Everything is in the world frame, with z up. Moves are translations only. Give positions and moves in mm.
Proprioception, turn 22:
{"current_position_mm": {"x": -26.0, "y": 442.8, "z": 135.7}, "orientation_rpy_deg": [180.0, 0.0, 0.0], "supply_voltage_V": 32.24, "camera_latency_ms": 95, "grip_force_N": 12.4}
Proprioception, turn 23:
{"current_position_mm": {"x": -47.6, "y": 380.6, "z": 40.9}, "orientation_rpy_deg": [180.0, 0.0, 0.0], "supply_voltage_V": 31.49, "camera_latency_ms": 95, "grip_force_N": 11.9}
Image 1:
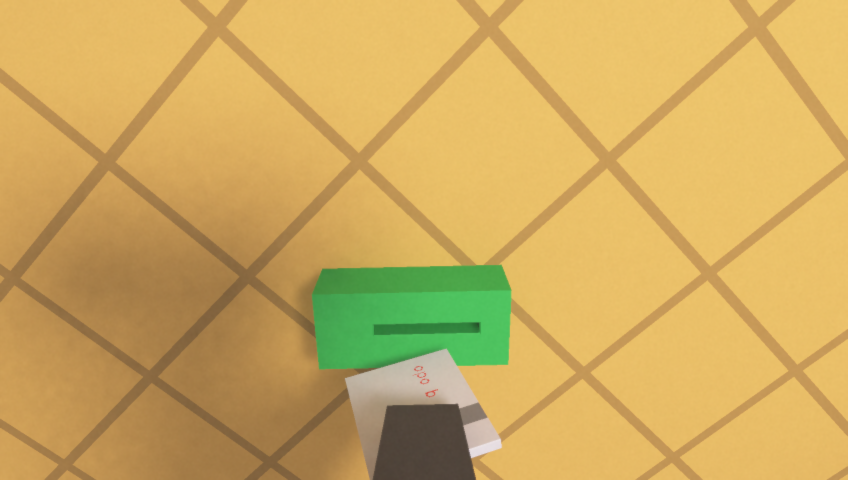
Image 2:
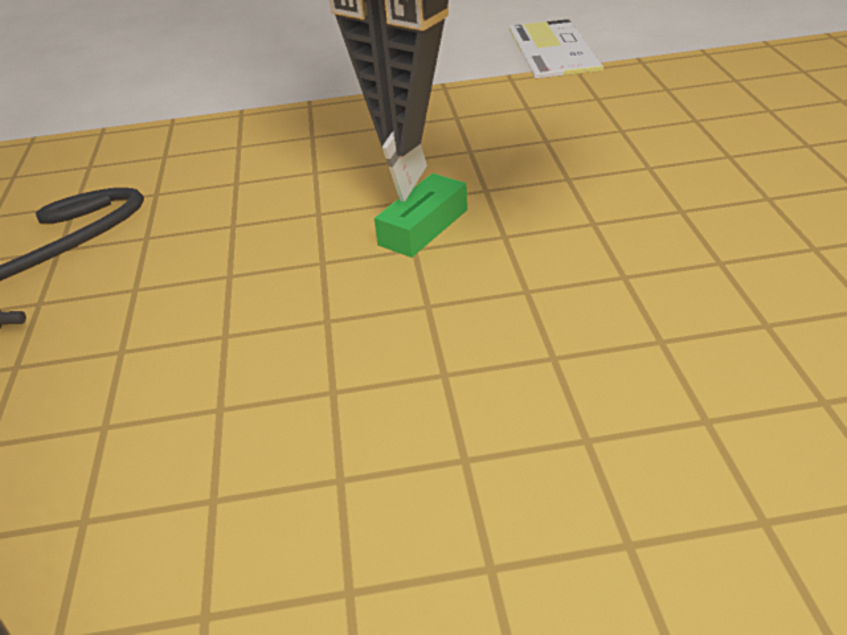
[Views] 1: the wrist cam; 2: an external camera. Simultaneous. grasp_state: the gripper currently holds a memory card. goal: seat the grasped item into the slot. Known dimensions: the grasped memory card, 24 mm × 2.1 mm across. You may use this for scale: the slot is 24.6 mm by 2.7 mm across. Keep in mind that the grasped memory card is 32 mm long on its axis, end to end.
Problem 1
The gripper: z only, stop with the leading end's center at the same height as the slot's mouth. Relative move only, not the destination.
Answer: {"x": 0.0, "y": 0.0, "z": -4.9}

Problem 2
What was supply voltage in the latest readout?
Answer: 31.49 V

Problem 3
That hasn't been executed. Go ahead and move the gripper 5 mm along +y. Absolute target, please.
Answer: {"x": -47.6, "y": 385.6, "z": 40.9}

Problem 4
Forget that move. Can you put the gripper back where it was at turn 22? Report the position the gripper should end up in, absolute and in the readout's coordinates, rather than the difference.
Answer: {"x": -26.0, "y": 442.8, "z": 135.7}
